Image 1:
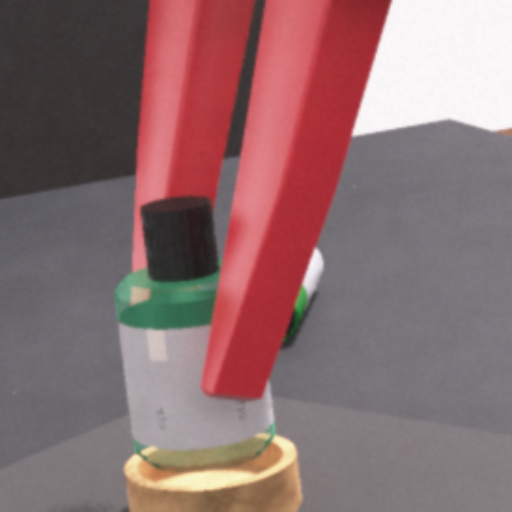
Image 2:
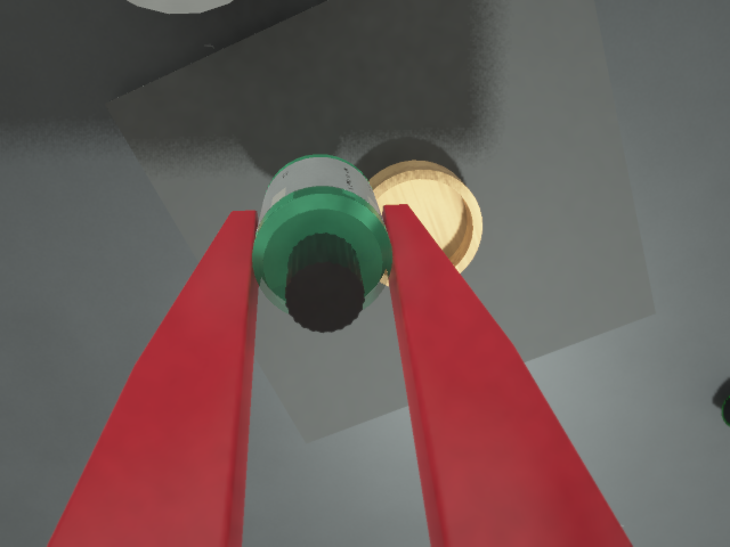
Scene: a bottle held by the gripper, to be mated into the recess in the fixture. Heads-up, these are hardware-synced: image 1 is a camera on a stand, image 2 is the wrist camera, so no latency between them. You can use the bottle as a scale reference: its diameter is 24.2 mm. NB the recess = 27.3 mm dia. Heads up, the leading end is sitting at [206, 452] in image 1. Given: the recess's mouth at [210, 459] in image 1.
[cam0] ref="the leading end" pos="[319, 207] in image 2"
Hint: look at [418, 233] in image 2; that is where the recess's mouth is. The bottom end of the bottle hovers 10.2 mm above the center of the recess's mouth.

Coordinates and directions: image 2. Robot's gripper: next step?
Move the bottle 20.2 mm right and 16.9 mm farther from the camera. Then push it straight in.
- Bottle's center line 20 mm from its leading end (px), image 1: [192, 339]
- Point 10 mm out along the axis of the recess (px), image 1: [203, 407]
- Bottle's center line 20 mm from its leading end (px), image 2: [321, 240]
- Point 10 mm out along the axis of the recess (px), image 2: [425, 248]
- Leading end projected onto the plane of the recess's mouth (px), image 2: [319, 193]
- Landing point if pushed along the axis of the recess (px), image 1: [213, 509]
